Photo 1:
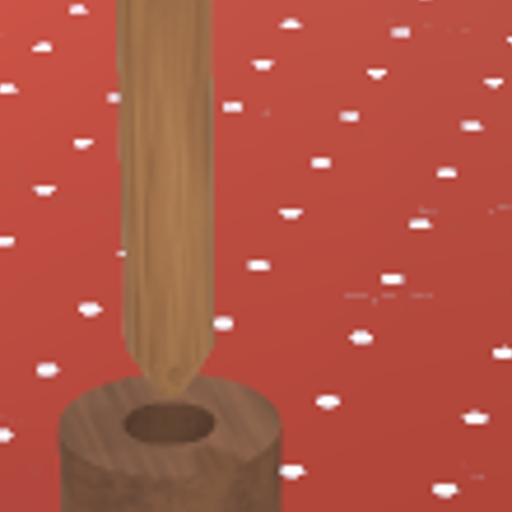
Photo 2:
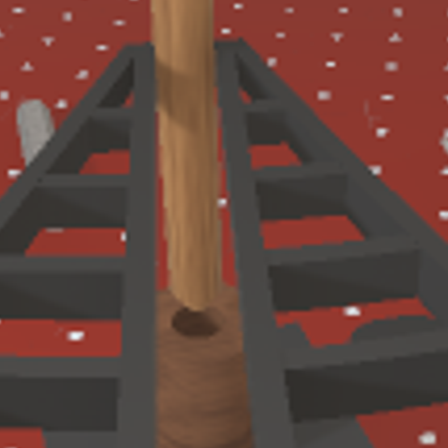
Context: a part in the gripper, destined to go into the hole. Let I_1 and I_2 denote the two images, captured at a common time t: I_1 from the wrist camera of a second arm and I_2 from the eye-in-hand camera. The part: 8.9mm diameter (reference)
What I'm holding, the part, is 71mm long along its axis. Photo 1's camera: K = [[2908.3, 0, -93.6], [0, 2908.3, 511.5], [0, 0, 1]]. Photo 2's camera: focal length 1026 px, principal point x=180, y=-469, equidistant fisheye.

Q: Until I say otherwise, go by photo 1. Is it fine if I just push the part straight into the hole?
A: Yes. It's lined up and straight, so guide it straight in.
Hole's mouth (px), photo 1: x=169, y=423
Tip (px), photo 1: x=170, y=391
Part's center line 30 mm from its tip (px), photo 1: x=165, y=107
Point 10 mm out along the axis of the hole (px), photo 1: x=167, y=333
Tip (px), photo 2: x=197, y=306
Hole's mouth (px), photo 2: x=198, y=320
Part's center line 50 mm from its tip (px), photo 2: x=185, y=78
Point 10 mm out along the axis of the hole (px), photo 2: x=196, y=282
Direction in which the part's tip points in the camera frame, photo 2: [0.04, 1.00, 0.01]
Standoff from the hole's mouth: 3.6 mm
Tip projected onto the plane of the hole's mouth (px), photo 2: x=198, y=320
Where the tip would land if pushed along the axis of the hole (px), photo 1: x=171, y=423
